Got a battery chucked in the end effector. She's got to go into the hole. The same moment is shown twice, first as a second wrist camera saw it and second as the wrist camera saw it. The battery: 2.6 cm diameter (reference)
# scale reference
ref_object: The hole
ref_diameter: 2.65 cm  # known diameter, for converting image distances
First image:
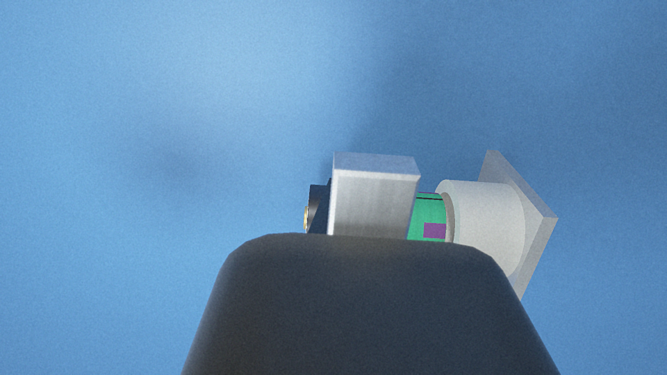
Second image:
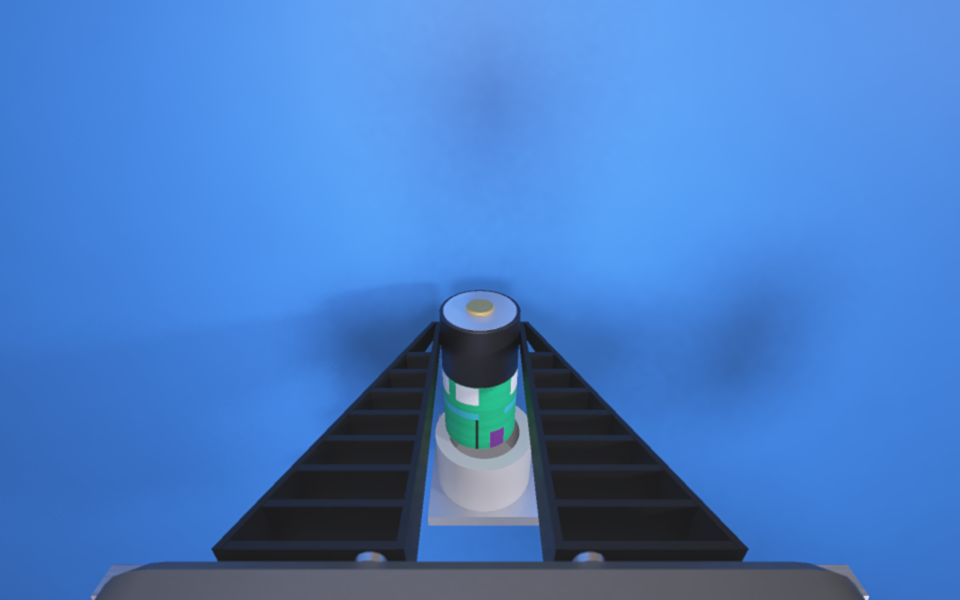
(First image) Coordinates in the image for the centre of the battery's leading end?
(435, 226)
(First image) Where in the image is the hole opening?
(442, 226)
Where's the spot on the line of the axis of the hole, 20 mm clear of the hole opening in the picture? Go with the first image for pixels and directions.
(390, 223)
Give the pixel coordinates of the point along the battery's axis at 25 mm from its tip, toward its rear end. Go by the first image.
(372, 222)
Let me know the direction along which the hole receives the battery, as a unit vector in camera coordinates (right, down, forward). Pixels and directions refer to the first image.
[1.00, 0.07, 0.04]
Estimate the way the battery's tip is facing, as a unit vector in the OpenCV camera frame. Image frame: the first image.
[1.00, 0.07, 0.04]
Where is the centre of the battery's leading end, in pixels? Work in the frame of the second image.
(480, 422)
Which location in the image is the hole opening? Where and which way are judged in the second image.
(484, 430)
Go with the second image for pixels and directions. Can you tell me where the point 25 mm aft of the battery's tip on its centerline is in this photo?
(480, 370)
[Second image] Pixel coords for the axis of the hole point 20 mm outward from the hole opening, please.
(484, 389)
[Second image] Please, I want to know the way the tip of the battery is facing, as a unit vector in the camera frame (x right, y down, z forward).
[0.00, 0.86, 0.51]
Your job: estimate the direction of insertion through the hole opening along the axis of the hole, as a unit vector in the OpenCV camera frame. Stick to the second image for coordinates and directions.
[0.00, 0.86, 0.51]
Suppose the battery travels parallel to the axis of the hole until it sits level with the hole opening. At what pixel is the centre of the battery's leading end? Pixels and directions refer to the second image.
(480, 425)
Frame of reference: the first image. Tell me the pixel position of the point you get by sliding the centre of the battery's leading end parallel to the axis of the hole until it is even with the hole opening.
(440, 226)
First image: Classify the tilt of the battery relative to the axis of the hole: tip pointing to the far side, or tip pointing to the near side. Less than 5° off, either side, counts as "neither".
neither
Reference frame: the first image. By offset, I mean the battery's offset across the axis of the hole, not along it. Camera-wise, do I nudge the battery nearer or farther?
nearer
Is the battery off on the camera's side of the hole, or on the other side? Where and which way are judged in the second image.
the other side
